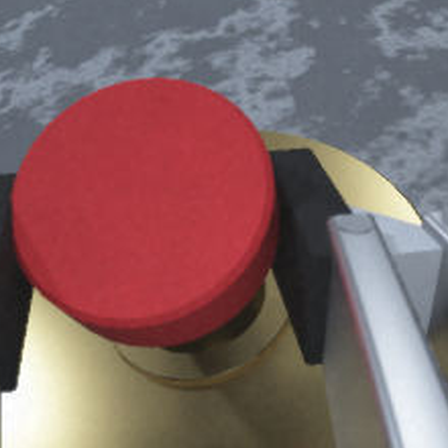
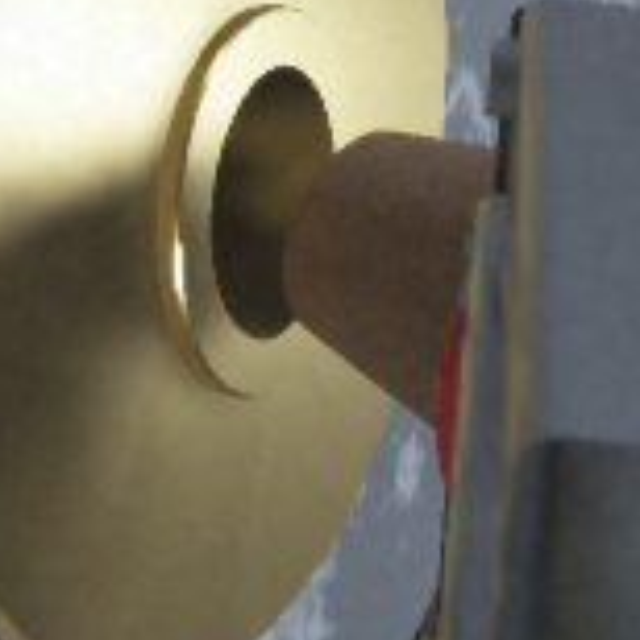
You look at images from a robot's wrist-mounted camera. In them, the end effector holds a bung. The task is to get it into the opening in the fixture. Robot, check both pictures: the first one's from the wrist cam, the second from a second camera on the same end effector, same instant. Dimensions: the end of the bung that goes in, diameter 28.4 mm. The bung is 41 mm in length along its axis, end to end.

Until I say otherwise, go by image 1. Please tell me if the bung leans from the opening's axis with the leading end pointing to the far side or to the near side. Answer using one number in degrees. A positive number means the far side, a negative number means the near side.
21
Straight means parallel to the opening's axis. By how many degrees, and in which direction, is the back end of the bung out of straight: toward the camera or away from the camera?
21°, toward the camera
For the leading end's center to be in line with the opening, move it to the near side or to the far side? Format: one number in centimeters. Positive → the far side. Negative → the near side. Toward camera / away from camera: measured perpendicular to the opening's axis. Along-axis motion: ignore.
0.4
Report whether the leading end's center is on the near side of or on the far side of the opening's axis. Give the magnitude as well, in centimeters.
0.4 cm to the near side
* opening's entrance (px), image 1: (198, 295)
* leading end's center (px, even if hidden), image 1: (187, 276)
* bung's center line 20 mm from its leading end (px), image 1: (165, 241)
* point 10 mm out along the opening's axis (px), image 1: (186, 266)
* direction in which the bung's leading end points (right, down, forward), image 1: [0.22, 0.40, 0.89]
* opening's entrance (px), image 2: (278, 203)
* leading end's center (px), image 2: (362, 235)
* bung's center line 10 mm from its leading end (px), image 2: (438, 268)
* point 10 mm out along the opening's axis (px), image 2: (365, 211)
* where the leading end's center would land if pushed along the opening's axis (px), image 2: (264, 225)
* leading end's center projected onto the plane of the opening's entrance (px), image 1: (200, 309)
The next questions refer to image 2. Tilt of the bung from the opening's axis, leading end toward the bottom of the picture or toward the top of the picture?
up
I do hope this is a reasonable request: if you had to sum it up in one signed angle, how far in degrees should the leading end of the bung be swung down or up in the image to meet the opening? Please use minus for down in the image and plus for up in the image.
-14°
